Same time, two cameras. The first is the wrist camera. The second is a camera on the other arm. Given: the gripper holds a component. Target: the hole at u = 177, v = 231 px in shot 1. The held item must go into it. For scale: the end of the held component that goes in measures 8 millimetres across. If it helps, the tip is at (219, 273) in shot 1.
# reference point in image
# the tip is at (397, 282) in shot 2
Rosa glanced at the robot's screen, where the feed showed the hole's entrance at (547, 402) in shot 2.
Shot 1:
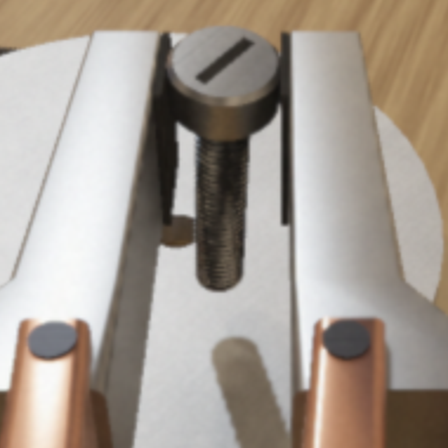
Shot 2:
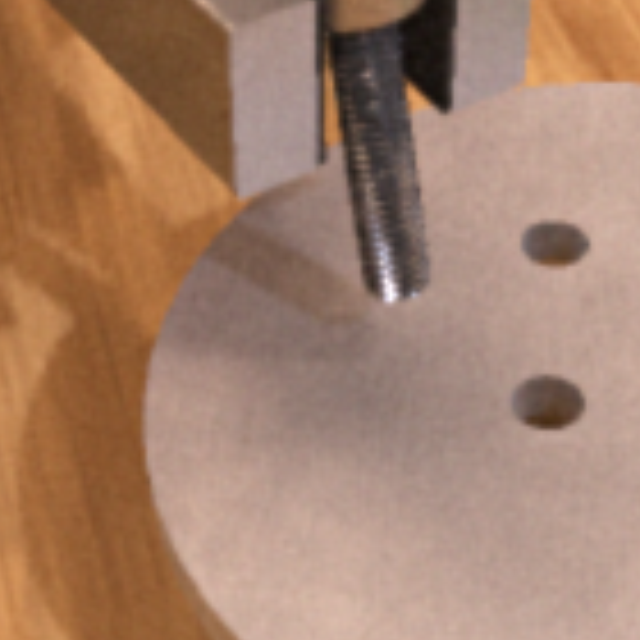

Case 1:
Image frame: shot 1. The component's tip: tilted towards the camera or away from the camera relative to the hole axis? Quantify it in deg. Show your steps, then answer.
Tip at (219, 273)
30 mm back along its center line: (222, 145)
If it were straight, that would be at (213, 127)
The difference has a component of 17.0 px towards the camera
At about 4.55 px/mm, that's 17.0 / 4.55 = 3.7 mm
Its upper end leans asin(3.7 / 30) = 7° that way, so its tip points away from the camera
Answer: Away, 7 degrees
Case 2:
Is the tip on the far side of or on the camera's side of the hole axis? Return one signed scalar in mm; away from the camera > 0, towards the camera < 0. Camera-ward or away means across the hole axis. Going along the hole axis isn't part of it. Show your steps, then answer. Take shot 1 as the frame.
Shot 1: tip at (219, 273), hole at (177, 231)
Shot 2: tip at (397, 282), hole at (547, 402)
Let g be the gap along the axis, d the offset away from shot 1's camera, and s the offset to the right in shot 1
s ≈ 6.6 mm
In shot 1 it looks -7.1 mm out along the axis: 0.71 g + 0.7 d - 0.02 s = -7.1
In shot 2 it looks 12.7 mm out along the axis: 0.69 g - 0.52 d - 0.51 s = 12.7
Solving: g = 8.9 mm, d = -19.0 mm
Answer: -19.0
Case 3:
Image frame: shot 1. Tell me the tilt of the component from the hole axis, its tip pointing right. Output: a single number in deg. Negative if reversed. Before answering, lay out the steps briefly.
Tip at (219, 273)
30 mm back along its center line: (222, 145)
If it were straight, that would be at (213, 127)
The difference has a component of 7.4 px right
At about 7.08 px/mm, that's 7.4 / 7.08 = 1.0 mm
Its upper end leans asin(1.0 / 30) = 2° that way, so its tip points left
Answer: -2
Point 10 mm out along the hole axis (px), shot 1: (174, 189)
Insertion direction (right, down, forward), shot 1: [-0.01, 0.80, 0.60]
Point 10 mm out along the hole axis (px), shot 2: (551, 340)
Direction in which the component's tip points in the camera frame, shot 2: [0.05, 0.77, 0.63]
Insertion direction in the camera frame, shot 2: [-0.06, 0.73, 0.68]
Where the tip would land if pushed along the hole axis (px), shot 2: (398, 337)
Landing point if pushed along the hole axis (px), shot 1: (220, 311)
